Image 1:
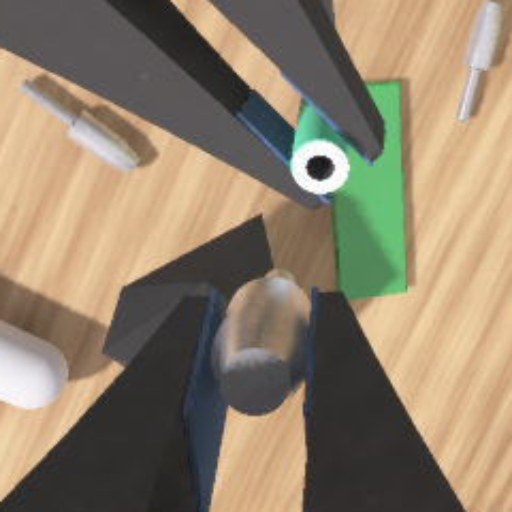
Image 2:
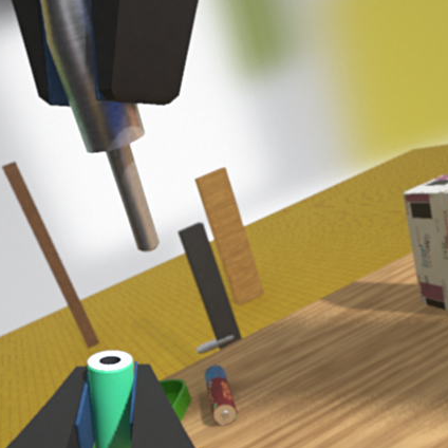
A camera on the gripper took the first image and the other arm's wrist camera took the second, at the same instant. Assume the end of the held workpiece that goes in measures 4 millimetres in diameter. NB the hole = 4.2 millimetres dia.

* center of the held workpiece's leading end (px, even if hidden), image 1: (279, 283)
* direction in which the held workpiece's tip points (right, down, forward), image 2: [0.25, 0.78, 0.58]
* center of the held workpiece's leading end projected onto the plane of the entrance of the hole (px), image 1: (289, 208)
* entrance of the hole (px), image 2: (110, 360)

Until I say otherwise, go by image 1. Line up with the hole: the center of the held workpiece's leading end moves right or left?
right

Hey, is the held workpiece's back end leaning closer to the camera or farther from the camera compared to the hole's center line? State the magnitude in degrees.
19 degrees closer
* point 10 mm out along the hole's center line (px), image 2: (106, 309)
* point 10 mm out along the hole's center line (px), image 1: (317, 199)
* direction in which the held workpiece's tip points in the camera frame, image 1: [-0.06, -0.16, 0.98]

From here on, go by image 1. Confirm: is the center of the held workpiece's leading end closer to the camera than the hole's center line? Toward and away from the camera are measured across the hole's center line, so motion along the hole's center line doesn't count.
no
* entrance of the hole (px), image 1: (320, 167)
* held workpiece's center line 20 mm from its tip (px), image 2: (111, 127)
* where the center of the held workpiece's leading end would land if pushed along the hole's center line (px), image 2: (152, 355)
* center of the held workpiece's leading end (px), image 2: (149, 248)
